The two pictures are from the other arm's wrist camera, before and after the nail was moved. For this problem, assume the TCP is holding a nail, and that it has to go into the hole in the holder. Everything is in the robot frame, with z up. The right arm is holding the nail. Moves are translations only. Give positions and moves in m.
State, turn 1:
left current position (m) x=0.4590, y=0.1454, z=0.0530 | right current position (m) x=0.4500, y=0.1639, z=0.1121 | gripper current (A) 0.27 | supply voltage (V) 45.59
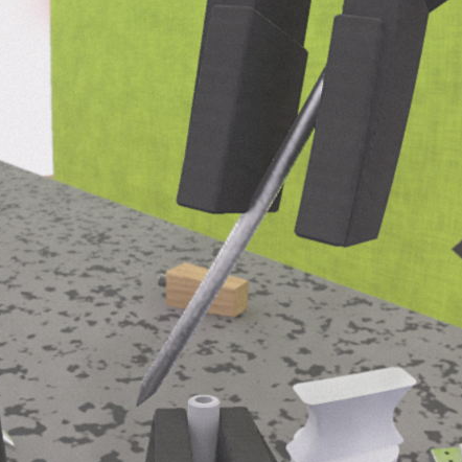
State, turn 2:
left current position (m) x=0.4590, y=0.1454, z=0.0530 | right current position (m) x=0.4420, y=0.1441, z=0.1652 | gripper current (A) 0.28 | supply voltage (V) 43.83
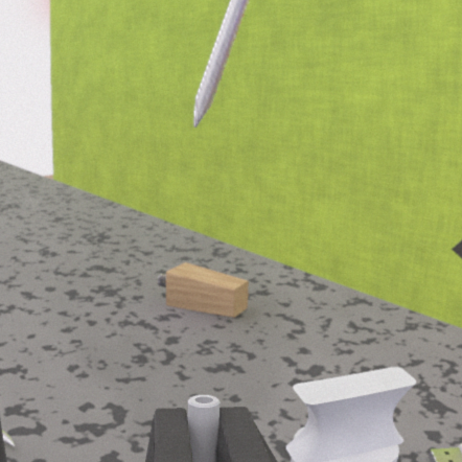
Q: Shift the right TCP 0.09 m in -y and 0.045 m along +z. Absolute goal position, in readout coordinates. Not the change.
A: x=0.4420, y=0.0541, z=0.2102
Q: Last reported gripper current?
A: 0.28 A
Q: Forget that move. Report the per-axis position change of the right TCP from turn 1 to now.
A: x=-0.0080, y=-0.0198, z=0.0531
